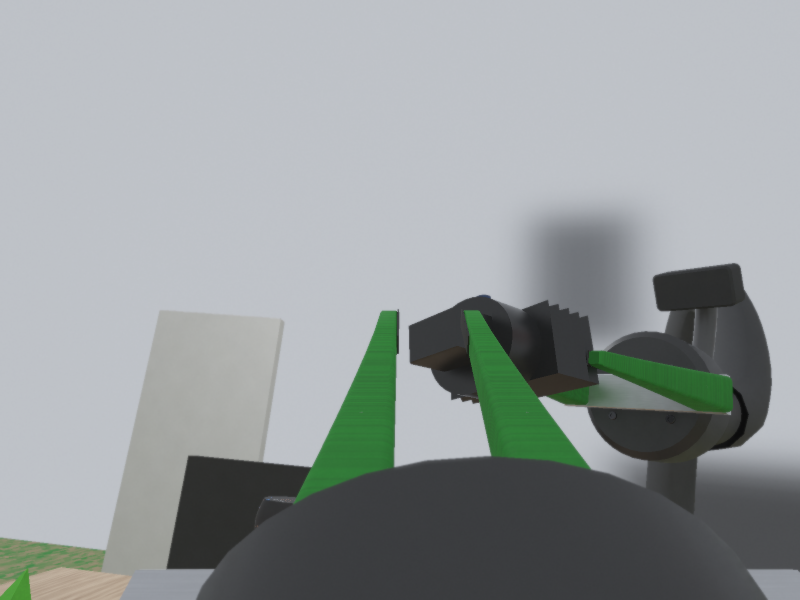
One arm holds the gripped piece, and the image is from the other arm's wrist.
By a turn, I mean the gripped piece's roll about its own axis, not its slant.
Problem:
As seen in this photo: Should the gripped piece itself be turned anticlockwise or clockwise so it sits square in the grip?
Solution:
clockwise
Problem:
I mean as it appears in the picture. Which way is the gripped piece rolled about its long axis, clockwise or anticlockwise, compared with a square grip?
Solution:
anticlockwise
